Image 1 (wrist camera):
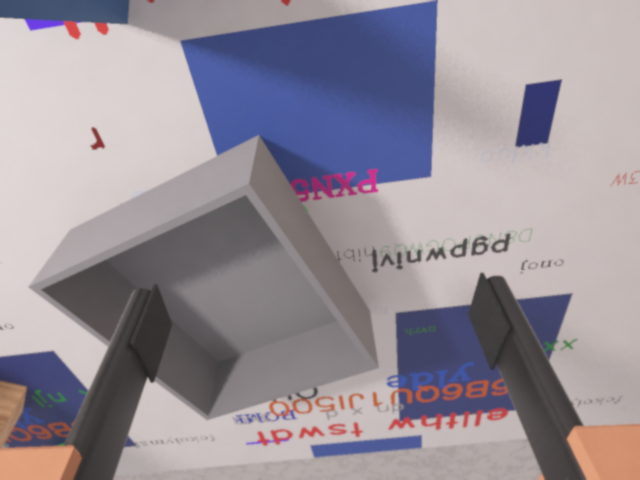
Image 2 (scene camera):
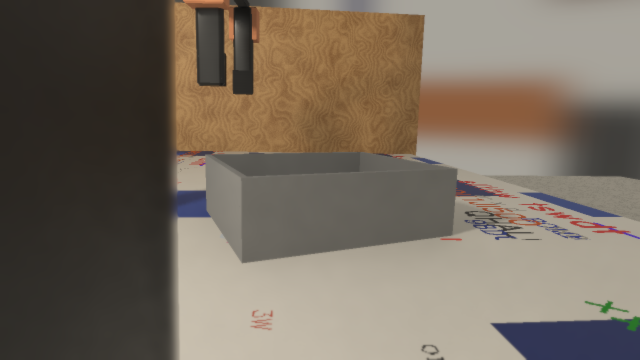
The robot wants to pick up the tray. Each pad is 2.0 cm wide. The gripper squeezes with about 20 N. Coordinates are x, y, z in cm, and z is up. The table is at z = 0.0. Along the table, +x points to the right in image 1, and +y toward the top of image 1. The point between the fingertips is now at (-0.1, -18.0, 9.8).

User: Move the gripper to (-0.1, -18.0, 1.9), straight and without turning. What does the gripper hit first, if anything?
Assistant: The tray

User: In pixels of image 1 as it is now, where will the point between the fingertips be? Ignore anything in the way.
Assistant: (315, 177)

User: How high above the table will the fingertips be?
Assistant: 1.9 cm

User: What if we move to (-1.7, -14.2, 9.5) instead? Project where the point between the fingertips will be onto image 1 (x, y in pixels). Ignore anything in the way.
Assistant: (265, 197)
